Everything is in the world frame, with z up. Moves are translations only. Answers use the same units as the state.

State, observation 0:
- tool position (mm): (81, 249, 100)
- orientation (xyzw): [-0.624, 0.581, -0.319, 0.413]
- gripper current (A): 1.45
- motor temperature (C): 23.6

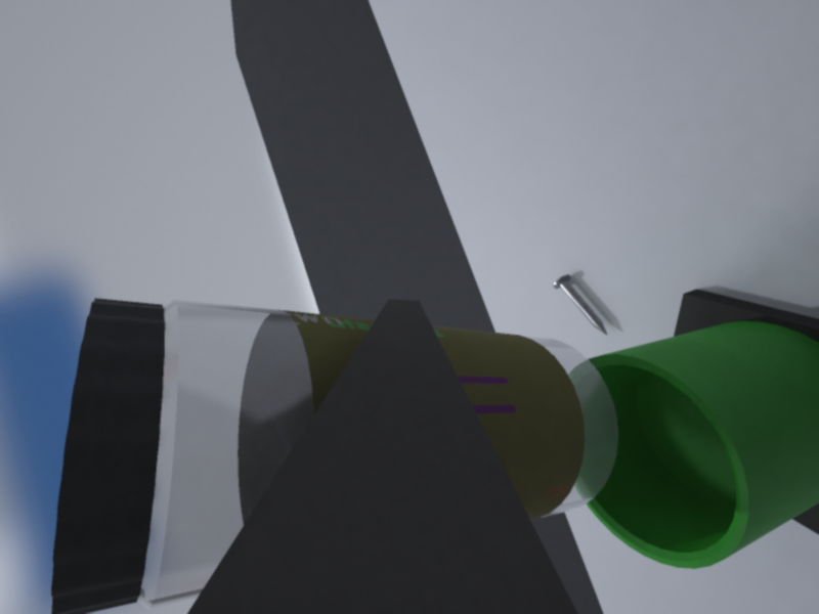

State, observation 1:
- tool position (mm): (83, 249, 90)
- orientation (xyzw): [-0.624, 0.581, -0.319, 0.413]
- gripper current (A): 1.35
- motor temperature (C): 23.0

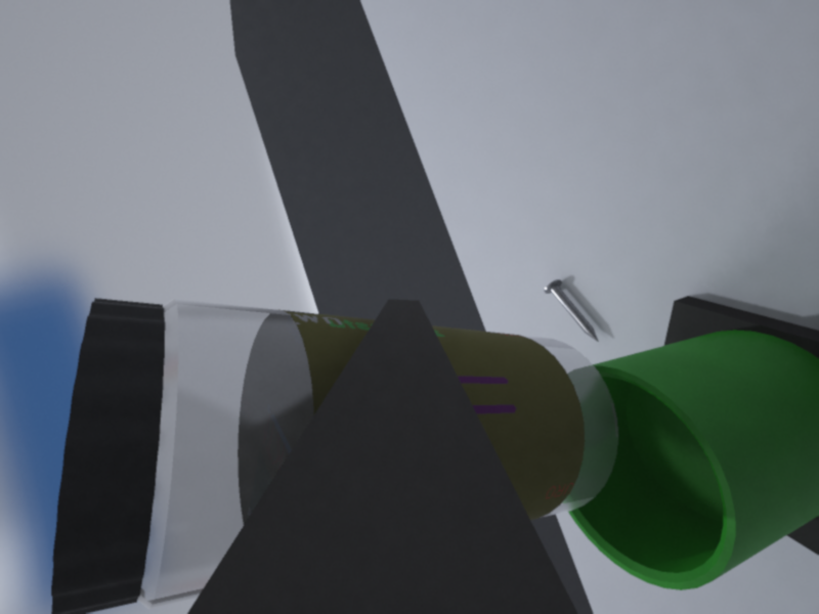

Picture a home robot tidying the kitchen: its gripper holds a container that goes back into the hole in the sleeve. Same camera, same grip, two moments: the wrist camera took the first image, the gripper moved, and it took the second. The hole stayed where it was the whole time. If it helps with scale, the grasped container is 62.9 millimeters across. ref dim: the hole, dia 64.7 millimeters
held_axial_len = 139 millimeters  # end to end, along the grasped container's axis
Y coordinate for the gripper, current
249
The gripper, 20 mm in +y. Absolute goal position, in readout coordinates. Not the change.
(83, 269, 90)
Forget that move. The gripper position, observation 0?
(81, 249, 100)
